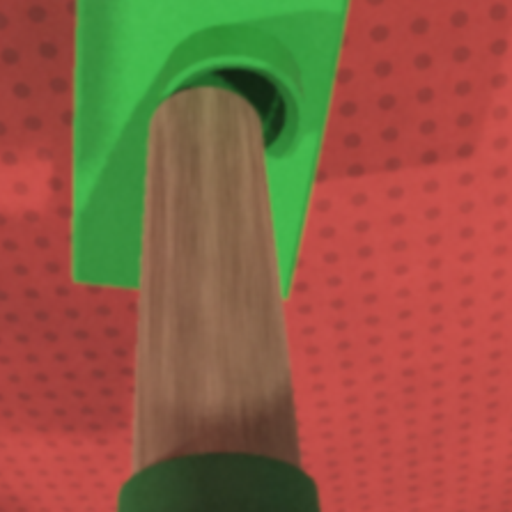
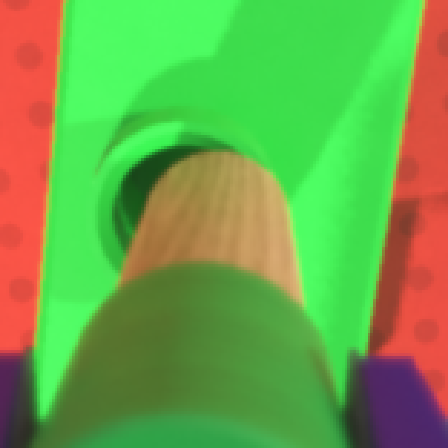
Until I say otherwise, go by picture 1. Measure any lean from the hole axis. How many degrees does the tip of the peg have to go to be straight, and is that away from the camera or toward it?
3°, away from the camera

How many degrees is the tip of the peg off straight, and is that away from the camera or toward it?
3°, toward the camera

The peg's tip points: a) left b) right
a

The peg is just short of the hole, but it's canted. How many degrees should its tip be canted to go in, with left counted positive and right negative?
-2°

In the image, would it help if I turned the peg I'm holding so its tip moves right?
Yes

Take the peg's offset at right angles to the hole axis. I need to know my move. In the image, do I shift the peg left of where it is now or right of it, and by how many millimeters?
Right of it, 4.3 mm

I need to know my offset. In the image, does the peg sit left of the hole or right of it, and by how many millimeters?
Left of it, 4.3 mm
